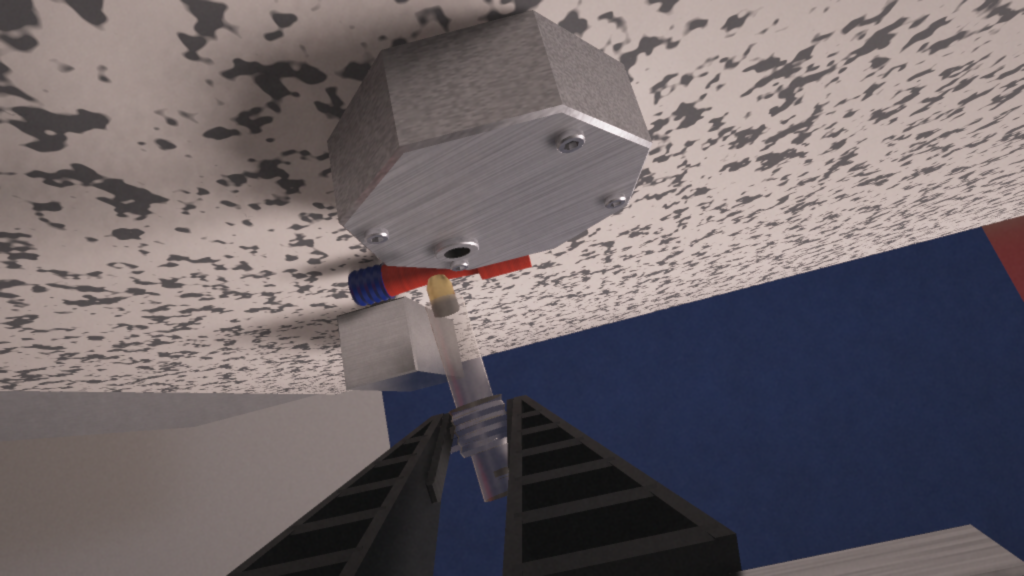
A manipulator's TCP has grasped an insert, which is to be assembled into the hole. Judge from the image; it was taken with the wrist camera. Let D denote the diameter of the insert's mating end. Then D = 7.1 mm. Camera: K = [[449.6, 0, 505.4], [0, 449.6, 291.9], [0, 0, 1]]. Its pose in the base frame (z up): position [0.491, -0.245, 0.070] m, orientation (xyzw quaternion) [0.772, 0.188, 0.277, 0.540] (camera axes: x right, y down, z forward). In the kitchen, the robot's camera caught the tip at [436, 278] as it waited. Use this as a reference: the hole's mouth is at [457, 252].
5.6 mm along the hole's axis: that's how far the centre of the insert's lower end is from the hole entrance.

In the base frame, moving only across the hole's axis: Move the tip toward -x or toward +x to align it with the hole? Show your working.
Move to the right ≈ 7.0 mm, along [0.83, 0.56, 0.00]
Move away from the viewer ≈ -1.3 mm, along [0.56, -0.83, 0.00]
x: 7.0 × 0.83 + -1.3 × 0.56 = 5.1 mm
=> +x
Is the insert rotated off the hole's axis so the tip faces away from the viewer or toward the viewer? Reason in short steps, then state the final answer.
If it were straight, the insert would be seen about 71° from end-on
It's seen about 69° from end-on
Its back end leans 71 - 69 = 2° toward the viewer, so its tip points away from the viewer
=> away
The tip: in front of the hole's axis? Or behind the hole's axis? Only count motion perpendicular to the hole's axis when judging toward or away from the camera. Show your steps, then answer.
Tip at [436, 278], hole at [457, 252]
Gap along the axis ≈ 5.6 mm
Pushed straight in, it lands at [432, 259]
Its miss has a component of 1.7 px away from the viewer
Scale that way ≈ 1.32 px/mm
Offset = 1.7 / 1.32 = 1.3 mm
=> behind
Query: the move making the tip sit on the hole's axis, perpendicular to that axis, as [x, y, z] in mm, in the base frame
[5.1, 5.0, 0.0]
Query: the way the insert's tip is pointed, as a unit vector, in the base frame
[-0.06, -0.09, -0.99]
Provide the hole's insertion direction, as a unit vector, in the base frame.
[0.00, 0.00, -1.00]
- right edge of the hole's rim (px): [470, 250]
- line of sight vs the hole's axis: 68°
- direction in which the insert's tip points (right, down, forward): [-0.32, -0.90, 0.29]
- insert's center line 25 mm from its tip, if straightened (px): [454, 367]
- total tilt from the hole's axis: 6°
